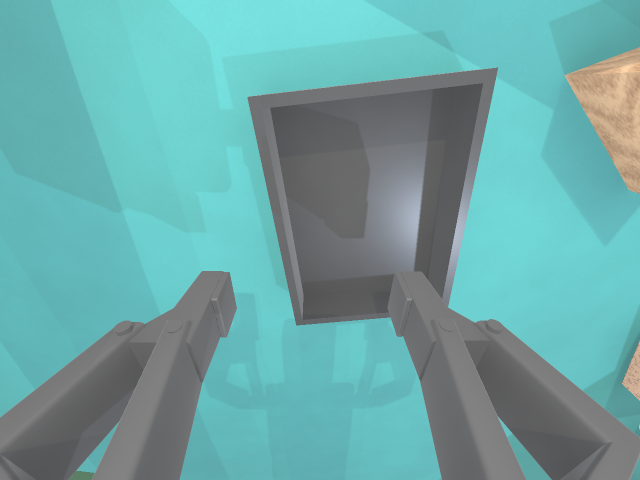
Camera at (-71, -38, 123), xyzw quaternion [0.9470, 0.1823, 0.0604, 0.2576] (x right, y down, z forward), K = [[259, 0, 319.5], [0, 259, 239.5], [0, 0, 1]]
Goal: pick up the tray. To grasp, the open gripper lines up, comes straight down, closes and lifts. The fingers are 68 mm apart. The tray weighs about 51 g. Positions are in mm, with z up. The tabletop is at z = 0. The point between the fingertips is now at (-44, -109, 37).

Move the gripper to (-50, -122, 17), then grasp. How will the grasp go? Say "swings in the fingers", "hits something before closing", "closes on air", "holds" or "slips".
holds

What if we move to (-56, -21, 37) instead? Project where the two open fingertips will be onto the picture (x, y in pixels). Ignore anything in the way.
(263, 38) and (517, 44)

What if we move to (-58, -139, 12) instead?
(208, 291) and (330, 291)
